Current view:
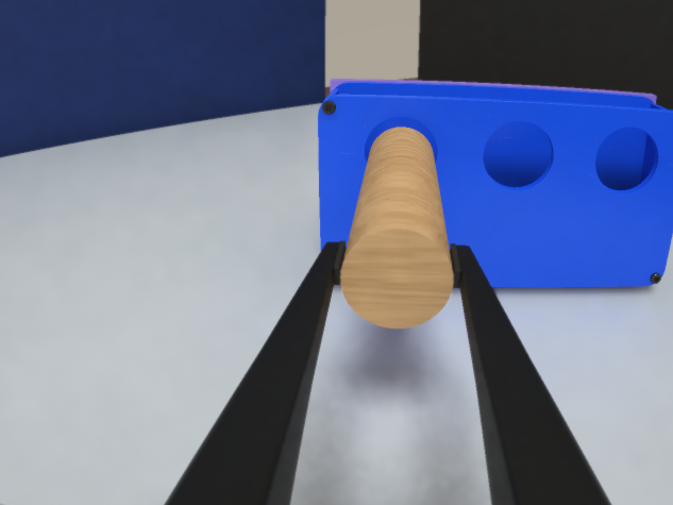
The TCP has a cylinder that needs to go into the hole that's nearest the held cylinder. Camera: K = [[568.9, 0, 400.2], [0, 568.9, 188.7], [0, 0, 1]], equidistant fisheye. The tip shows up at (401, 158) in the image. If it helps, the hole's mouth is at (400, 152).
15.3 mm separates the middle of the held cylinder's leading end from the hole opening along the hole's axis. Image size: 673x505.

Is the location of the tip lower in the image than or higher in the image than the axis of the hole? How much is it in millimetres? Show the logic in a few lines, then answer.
Tip at (401, 158), hole at (400, 152)
Gap along the axis ≈ 15.3 mm
Pushed straight in, it lands at (401, 149)
Its miss has a component of 2.6 px toward the top of the picture
Scale that way ≈ 2.04 px/mm
Offset = 2.6 / 2.04 = 1.3 mm
So: 1.3 mm higher
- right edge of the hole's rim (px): (437, 152)
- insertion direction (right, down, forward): [0.01, -0.32, 0.95]
